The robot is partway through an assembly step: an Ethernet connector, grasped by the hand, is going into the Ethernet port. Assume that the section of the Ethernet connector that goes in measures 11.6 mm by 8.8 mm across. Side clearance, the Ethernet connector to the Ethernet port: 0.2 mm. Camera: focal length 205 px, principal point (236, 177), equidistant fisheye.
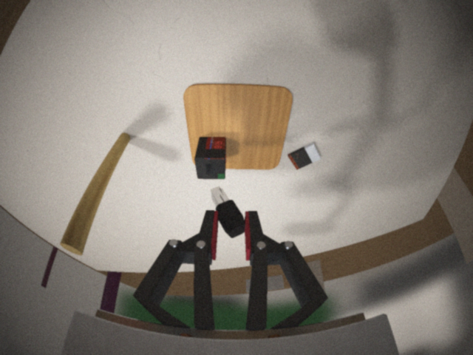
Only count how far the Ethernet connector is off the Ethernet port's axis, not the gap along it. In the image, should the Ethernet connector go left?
Yes
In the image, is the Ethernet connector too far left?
No
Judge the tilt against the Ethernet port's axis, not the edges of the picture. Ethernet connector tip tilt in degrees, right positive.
-27.6
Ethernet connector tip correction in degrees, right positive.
27.6
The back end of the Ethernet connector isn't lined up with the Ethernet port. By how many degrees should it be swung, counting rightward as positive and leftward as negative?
-27.6°
